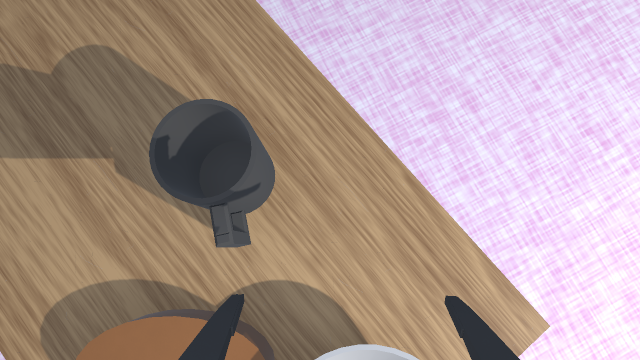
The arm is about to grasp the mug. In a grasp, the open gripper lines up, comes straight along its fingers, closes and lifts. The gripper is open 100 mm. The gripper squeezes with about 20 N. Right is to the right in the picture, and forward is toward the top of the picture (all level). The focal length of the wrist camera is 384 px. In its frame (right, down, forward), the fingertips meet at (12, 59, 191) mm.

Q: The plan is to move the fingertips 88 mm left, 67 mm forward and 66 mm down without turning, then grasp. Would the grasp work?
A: Yes.

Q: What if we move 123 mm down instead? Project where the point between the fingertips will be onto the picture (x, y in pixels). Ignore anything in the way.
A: (336, 278)

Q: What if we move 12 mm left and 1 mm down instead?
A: (320, 298)
